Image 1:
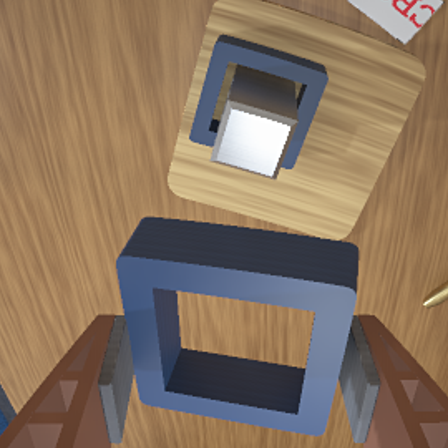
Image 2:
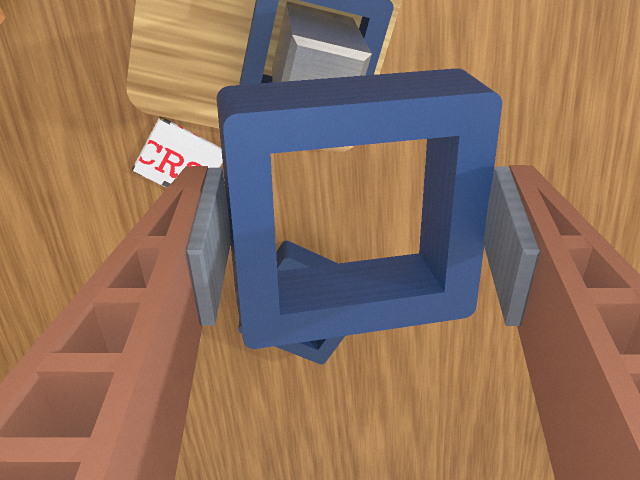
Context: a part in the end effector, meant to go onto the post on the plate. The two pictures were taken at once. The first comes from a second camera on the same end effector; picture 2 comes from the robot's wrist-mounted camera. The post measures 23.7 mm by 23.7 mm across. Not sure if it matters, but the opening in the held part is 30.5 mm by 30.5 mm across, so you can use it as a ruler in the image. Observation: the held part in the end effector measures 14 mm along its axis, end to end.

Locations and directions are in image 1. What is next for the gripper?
Swing the part's tail end 7 degrees right, pivoting on its leading end. Twist it 15 degrees clockwise, as seen from its tail end. Move the part 5.0 mm toward the camera. Then push it straight on.
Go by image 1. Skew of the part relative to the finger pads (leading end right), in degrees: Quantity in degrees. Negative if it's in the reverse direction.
13
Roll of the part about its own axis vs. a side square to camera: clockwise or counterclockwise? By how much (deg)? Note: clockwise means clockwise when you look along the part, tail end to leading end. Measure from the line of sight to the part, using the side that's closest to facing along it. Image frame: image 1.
10 degrees counterclockwise
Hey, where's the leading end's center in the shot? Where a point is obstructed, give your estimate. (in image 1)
(244, 310)
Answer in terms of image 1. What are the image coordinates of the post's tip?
(252, 143)
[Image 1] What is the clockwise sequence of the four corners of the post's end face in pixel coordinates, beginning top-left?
(231, 109), (290, 126), (272, 176), (216, 160)
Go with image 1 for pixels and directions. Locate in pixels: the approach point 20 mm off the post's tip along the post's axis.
(249, 169)
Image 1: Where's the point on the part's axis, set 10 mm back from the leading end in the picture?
(235, 342)
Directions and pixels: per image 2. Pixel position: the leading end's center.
(345, 193)
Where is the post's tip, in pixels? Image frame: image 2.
(322, 85)
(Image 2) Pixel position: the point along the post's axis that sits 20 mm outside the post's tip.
(328, 109)
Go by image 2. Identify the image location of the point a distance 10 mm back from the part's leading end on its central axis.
(359, 218)
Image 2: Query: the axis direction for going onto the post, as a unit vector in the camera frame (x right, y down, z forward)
[-0.08, -0.51, 0.86]
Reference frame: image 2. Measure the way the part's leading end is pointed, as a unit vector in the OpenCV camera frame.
[-0.21, -0.49, 0.85]
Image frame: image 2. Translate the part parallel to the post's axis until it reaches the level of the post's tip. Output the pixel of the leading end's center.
(315, 68)
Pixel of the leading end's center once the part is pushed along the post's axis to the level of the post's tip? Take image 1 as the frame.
(258, 157)
